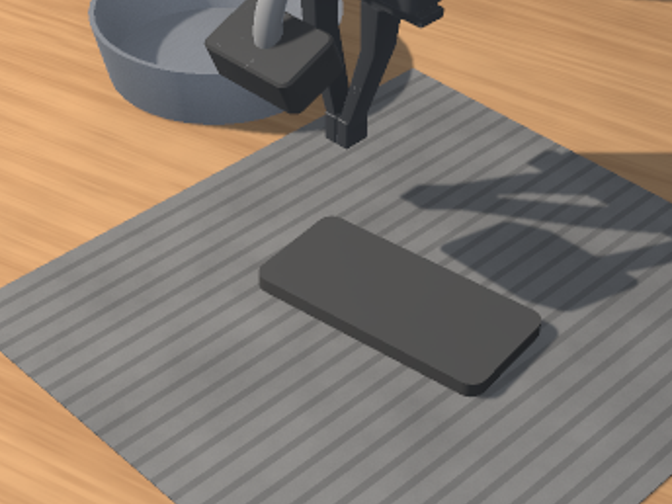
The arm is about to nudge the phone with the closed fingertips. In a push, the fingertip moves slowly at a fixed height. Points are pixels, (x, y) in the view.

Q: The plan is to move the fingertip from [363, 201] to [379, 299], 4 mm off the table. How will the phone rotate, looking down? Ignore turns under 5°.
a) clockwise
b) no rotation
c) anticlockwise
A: c

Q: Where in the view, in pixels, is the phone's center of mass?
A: [396, 300]

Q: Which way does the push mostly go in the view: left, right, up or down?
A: down
